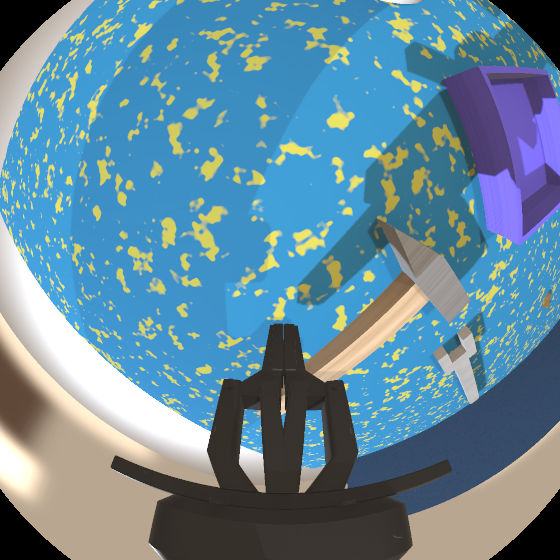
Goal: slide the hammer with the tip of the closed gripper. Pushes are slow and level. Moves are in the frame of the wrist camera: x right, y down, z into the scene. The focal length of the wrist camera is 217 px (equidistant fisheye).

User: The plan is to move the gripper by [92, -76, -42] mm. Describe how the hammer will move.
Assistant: It slides, and turns clockwise by about 55° (seen from above).
